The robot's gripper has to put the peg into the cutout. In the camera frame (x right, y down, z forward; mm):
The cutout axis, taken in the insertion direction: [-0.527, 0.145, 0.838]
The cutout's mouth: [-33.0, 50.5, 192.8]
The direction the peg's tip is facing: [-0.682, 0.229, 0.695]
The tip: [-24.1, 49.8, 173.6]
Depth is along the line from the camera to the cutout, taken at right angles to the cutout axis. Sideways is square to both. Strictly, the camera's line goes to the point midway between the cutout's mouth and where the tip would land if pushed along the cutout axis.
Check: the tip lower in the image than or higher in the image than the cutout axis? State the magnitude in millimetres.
3.1 mm lower

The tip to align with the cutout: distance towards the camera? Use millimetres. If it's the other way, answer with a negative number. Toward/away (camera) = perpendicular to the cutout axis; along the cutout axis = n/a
-1.8

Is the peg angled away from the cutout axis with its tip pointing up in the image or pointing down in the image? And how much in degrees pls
9° down

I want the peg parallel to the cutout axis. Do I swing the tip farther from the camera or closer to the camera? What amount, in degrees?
10° farther
